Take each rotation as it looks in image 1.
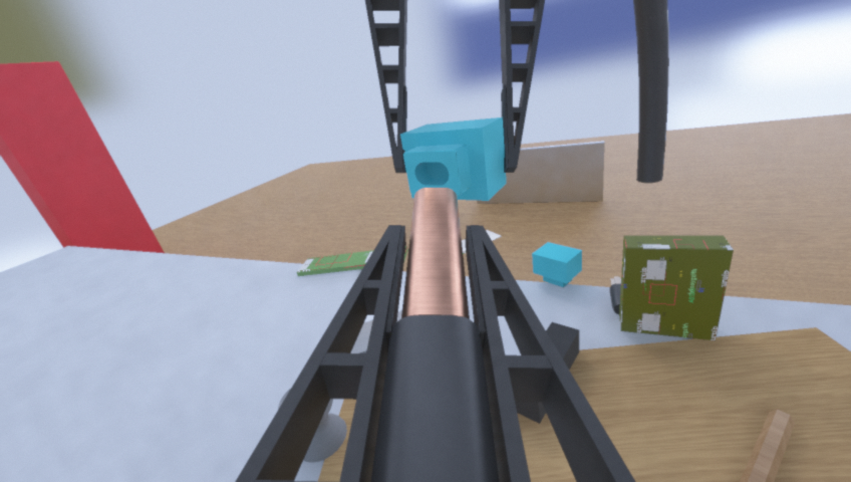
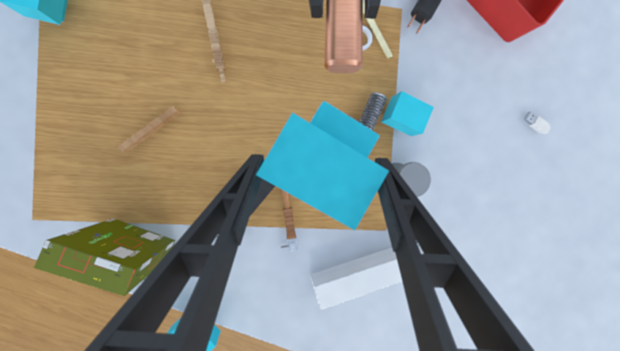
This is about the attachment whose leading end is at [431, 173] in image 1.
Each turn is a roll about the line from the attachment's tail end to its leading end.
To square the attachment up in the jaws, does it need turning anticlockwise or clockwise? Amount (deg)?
9° clockwise
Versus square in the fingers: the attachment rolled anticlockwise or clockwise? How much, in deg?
9° anticlockwise
